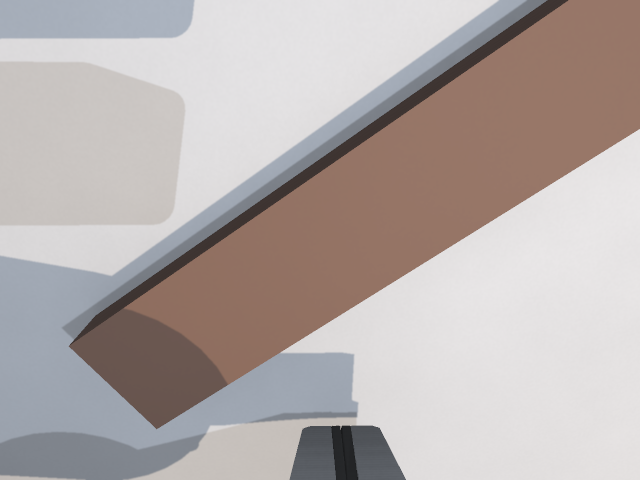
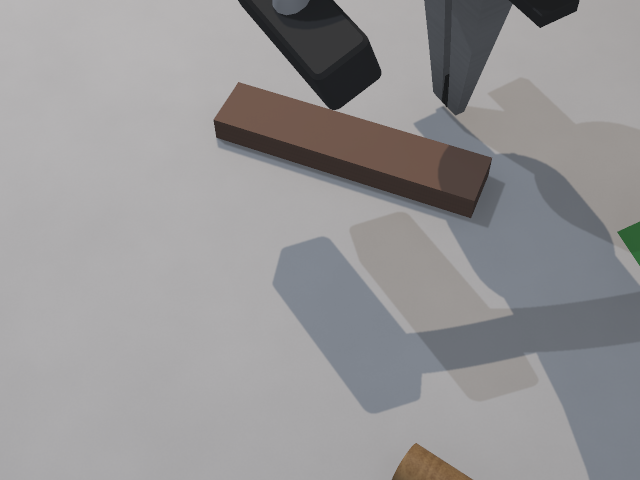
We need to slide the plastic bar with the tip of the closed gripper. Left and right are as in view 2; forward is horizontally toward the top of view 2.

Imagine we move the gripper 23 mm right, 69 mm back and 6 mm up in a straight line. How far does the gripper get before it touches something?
About 30 mm
